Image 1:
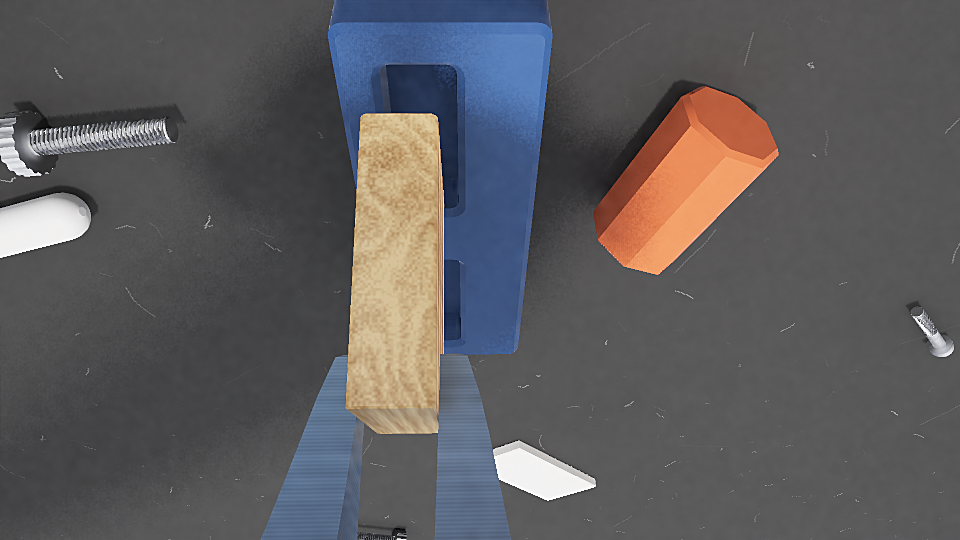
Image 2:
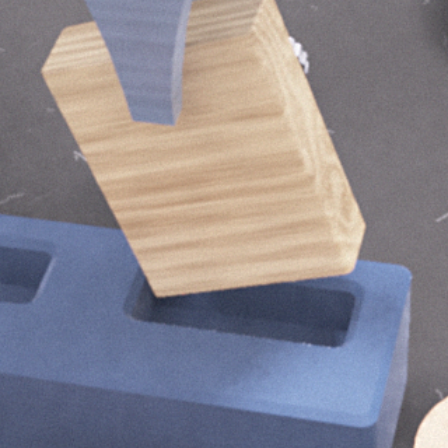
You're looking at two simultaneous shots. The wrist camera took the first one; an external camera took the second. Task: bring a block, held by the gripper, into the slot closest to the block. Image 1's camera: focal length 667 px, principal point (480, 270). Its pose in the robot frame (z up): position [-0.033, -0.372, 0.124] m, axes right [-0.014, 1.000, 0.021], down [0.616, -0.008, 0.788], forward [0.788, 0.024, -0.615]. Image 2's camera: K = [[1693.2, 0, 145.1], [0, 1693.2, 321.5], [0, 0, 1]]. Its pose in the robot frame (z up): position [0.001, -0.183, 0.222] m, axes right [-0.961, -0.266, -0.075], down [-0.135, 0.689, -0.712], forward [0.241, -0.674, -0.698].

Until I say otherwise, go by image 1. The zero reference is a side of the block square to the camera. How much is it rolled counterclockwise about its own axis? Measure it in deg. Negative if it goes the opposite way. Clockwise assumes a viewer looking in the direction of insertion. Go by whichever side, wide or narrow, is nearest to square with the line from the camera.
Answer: +5

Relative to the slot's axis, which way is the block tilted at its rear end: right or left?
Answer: right

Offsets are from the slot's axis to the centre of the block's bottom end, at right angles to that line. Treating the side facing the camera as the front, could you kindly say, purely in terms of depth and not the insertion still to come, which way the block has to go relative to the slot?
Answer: Toward the back

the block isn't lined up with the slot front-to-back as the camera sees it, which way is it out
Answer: forward, toward the camera

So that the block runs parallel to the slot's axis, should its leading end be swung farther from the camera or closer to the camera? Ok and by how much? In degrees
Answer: farther, 19°

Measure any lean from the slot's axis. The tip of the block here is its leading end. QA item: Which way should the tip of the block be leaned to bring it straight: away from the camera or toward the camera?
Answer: The tip should be leaned 19° away from the camera.

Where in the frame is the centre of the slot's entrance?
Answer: (423, 149)

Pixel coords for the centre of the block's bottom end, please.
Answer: (407, 165)

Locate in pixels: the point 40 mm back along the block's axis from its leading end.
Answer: (402, 382)

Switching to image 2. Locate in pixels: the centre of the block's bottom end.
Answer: (259, 261)

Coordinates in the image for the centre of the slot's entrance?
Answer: (243, 300)

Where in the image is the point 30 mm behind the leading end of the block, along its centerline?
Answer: (193, 117)

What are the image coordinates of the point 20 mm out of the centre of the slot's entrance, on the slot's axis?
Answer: (238, 208)

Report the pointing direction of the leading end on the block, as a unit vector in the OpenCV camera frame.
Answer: [0.38, 0.72, 0.58]

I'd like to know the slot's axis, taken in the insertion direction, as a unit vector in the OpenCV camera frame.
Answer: [0.08, 0.71, 0.70]

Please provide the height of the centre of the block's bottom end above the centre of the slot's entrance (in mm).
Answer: 7 mm

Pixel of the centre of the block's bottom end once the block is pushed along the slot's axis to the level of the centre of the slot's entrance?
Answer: (260, 291)

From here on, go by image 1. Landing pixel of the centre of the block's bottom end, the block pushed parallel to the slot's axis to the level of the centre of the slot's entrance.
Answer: (409, 140)
